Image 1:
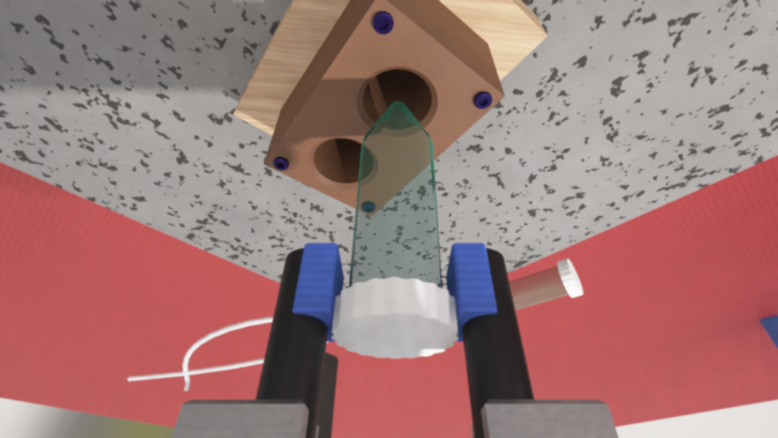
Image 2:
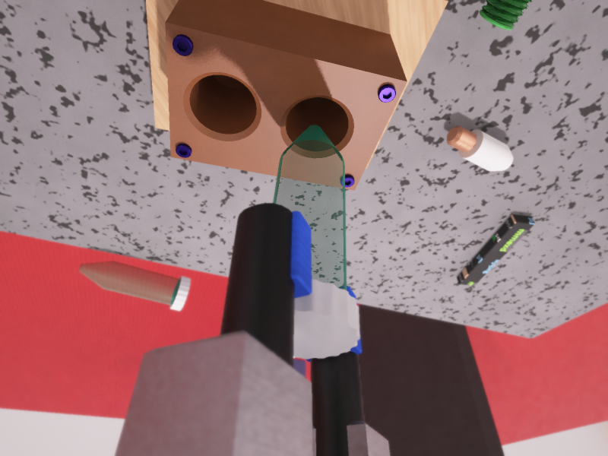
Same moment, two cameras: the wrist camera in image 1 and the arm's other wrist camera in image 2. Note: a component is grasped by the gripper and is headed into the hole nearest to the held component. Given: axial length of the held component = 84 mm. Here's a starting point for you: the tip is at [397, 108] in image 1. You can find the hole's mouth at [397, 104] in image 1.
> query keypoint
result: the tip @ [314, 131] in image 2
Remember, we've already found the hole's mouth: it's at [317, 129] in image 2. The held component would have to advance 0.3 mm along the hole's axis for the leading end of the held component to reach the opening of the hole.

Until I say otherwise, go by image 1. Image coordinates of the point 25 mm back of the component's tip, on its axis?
[397, 157]
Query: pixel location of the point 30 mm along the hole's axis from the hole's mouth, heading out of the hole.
[397, 160]
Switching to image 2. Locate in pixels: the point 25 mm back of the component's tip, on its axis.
[311, 174]
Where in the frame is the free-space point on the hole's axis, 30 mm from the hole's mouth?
[319, 181]
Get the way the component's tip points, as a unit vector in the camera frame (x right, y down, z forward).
[0.06, -0.77, 0.63]
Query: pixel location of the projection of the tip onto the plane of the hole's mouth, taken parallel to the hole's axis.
[314, 130]
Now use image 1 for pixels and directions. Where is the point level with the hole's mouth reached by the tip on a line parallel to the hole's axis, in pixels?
[397, 107]
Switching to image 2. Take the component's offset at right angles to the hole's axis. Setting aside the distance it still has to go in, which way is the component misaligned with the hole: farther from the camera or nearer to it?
Farther
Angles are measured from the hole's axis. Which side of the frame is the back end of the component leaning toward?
Left
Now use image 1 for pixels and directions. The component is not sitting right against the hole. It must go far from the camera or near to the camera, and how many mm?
Near to the camera, by 1 mm.
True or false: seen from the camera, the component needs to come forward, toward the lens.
True
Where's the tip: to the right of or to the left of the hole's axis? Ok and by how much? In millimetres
0 mm
